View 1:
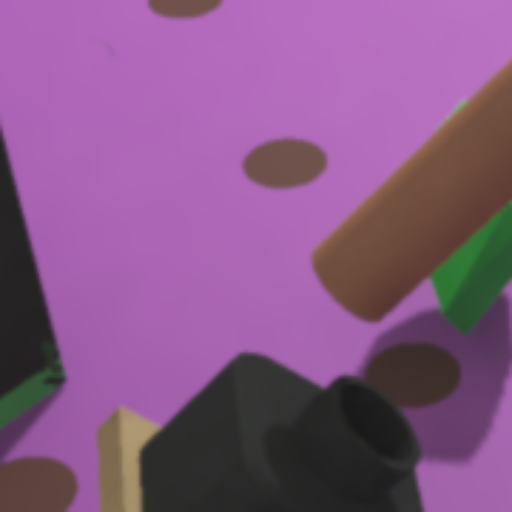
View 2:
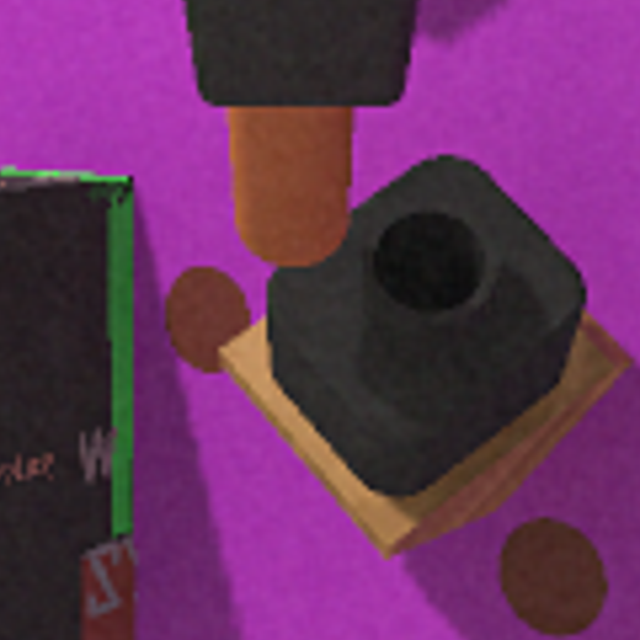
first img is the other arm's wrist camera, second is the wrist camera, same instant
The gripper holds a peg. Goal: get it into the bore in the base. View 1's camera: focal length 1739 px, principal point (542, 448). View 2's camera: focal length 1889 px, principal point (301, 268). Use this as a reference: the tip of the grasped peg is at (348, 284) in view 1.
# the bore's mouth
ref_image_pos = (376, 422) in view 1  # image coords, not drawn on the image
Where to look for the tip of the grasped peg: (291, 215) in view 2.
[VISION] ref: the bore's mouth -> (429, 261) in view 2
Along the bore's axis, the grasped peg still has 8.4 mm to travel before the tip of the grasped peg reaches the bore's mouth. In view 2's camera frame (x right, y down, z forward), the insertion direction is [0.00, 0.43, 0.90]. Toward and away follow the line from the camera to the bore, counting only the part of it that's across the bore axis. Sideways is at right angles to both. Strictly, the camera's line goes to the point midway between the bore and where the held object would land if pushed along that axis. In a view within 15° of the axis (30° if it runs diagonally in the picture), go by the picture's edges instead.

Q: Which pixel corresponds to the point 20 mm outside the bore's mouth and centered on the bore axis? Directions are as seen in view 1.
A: (495, 316)
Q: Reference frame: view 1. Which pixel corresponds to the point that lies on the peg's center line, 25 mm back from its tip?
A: (499, 142)
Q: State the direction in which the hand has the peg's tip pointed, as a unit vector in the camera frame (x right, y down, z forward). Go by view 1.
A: [-0.71, 0.59, 0.40]
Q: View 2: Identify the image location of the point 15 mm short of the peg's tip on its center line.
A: (291, 141)
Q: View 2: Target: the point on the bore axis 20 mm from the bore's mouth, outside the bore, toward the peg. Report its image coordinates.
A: (442, 167)
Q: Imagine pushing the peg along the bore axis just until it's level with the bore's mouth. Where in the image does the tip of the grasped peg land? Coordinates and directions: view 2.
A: (292, 253)
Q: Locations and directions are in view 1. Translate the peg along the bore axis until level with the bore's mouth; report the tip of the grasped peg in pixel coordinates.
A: (300, 329)
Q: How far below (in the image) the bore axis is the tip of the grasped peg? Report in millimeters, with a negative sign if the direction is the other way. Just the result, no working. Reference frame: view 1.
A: -14
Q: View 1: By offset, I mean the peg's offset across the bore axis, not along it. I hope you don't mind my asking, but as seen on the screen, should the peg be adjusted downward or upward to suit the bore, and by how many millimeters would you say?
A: Downward, 14 mm
